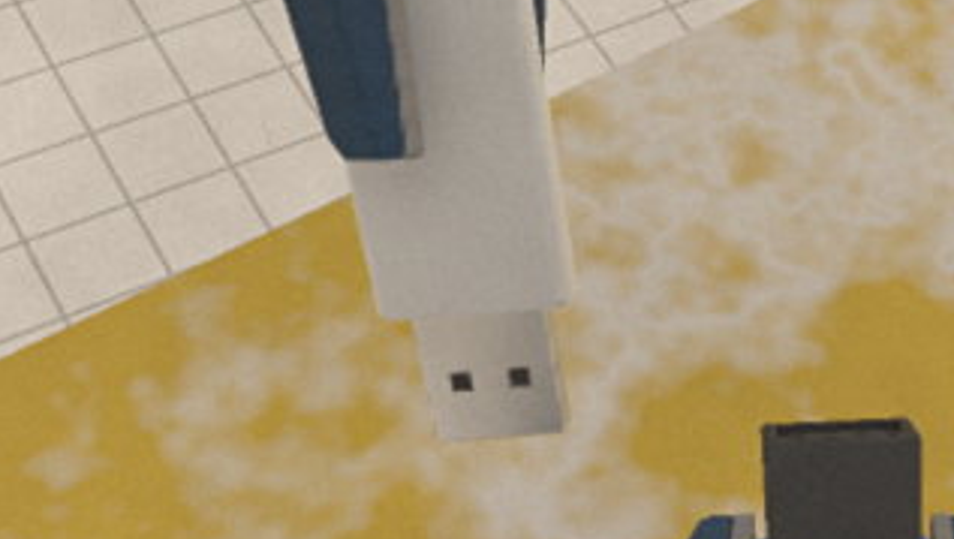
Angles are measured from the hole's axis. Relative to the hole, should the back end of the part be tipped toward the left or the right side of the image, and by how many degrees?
Toward the right side, 3 degrees
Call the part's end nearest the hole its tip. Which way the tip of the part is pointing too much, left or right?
It points too much to the right.
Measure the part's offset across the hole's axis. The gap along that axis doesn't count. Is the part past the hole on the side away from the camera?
No
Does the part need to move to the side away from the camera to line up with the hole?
Yes
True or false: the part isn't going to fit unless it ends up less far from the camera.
False
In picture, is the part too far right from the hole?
No
